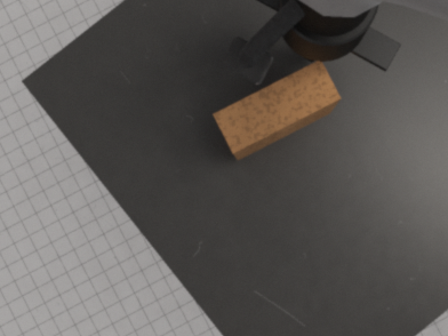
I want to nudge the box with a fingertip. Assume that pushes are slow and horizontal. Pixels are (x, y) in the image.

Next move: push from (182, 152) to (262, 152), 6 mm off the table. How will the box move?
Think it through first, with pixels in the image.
In the image, it goes mostly right.
The center of mass is at (276, 113). Projected to the push's height, it's at (275, 119).
The push's line passes below the center of mass.
Pushing right, below the center of mass, turns it counterclockwise.
Answer: It slides, and turns counterclockwise by about 35° (seen from above).
